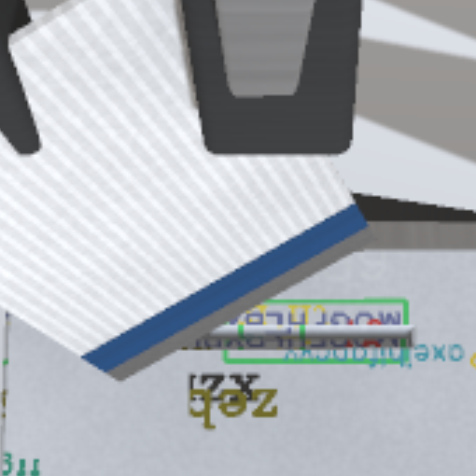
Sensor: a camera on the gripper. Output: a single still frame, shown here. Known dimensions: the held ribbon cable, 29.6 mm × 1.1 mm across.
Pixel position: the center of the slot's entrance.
[264, 337]
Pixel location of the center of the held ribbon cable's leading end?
[244, 307]
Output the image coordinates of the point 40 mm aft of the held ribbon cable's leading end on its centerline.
[90, 154]
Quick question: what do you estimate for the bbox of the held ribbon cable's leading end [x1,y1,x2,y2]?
[117, 231, 374, 381]
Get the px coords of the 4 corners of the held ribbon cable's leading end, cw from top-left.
[117, 372], [370, 231], [374, 240], [121, 381]
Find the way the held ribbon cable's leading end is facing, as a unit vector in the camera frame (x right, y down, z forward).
[0.24, 0.15, 0.96]
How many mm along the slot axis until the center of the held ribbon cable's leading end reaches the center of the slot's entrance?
5.0 mm
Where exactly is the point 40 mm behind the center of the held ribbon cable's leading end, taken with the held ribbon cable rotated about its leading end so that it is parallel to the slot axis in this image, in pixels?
[220, 125]
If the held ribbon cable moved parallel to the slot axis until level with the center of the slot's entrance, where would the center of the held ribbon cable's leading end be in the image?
[246, 323]
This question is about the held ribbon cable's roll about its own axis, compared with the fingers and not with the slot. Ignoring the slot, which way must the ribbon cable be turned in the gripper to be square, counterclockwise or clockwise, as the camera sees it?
It must be turned clockwise in the gripper.
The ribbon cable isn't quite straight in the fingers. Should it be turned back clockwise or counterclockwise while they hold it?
It should be turned back clockwise, 26 degrees.
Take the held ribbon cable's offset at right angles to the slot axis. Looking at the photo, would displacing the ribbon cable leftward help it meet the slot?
No
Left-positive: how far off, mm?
1.8 mm
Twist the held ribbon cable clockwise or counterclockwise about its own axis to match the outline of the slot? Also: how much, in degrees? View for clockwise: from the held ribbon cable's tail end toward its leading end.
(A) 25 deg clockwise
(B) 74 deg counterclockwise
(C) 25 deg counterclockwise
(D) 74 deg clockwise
A
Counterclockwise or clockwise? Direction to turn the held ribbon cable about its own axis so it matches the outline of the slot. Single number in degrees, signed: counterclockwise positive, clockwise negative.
-25
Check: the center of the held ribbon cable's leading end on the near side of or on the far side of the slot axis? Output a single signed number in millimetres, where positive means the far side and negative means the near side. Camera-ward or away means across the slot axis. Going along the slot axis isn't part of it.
1.7
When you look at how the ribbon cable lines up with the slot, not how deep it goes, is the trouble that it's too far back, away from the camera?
Yes
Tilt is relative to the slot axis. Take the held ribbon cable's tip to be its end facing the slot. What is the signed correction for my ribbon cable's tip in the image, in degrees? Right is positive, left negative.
-14°
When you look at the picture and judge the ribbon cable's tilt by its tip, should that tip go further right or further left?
The tip should go further left.
